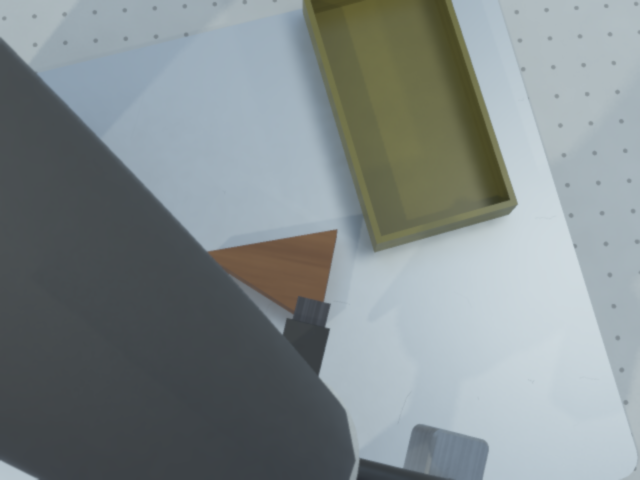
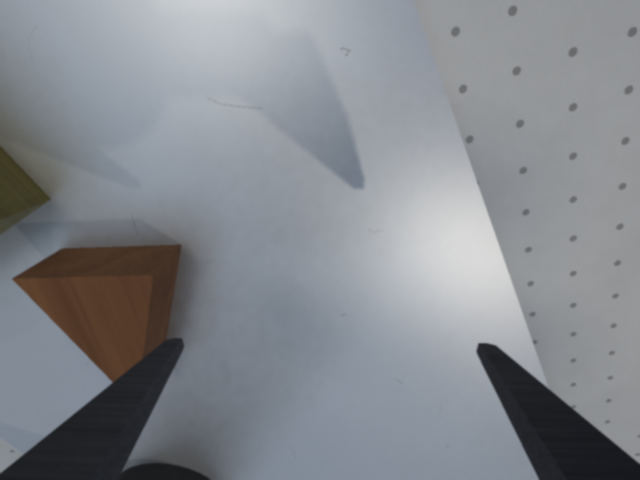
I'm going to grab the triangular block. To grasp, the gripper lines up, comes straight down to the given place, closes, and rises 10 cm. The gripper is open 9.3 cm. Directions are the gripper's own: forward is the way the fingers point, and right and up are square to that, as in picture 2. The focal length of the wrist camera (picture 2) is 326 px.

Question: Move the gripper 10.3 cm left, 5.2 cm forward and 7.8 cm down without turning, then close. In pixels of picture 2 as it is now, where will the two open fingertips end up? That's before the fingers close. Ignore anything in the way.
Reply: (68, 380) and (229, 383)

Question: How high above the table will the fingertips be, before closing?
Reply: 1.5 cm

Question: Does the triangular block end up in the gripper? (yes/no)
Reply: yes

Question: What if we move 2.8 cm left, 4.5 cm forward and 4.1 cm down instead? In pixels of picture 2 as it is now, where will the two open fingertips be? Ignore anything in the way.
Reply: (179, 340) and (366, 343)

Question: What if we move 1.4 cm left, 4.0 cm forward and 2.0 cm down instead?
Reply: (197, 314) and (401, 317)

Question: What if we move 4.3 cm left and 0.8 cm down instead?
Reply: (60, 359) and (338, 364)

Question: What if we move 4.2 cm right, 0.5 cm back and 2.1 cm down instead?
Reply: (314, 403) and (602, 409)

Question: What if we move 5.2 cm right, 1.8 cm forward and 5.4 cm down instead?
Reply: (341, 410) and (559, 415)

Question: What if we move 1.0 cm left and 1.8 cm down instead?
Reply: (164, 381) and (436, 386)

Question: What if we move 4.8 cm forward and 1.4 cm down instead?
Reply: (230, 292) and (429, 294)
